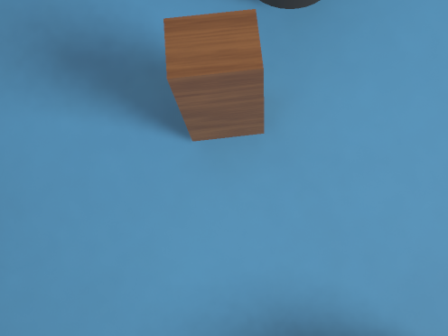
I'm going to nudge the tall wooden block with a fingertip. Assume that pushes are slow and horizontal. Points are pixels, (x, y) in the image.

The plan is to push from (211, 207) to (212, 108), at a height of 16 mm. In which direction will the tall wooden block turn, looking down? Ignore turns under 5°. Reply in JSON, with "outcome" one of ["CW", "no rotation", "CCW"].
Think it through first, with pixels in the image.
In the image, it goes mostly up.
The center of mass is at (220, 83). Projected to the push's height, it's at (223, 101).
The push's line passes left of the center of mass.
Pushing up, left of the center of mass, turns it clockwise.
Answer: {"outcome": "CW"}
